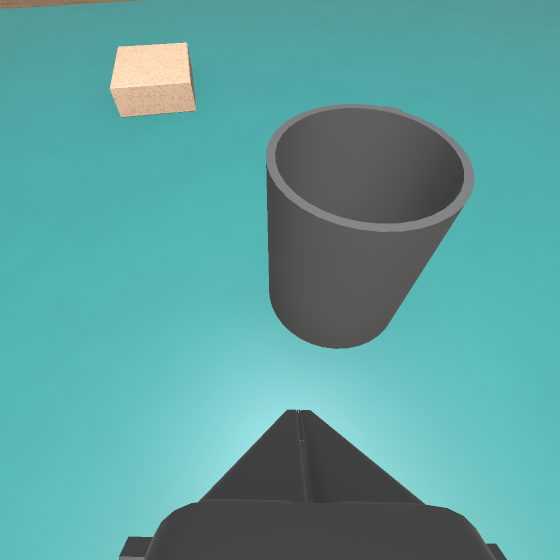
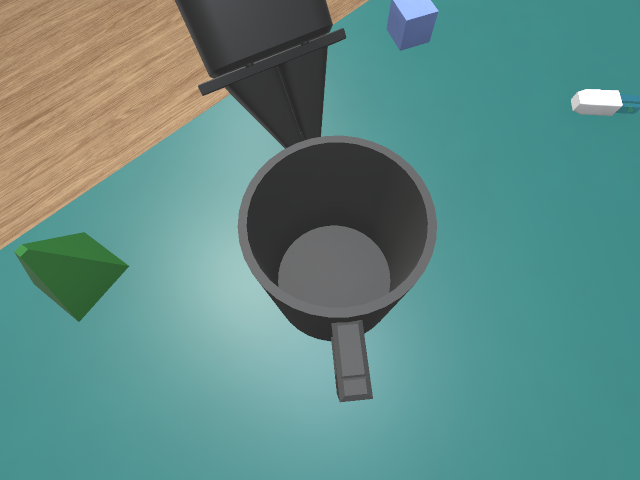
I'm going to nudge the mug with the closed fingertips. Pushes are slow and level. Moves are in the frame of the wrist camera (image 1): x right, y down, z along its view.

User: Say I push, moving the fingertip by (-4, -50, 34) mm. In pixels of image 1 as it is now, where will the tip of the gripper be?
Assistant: (286, 307)

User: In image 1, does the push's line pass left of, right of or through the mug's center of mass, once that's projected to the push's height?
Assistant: Left of it

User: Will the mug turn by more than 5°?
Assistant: Yes.
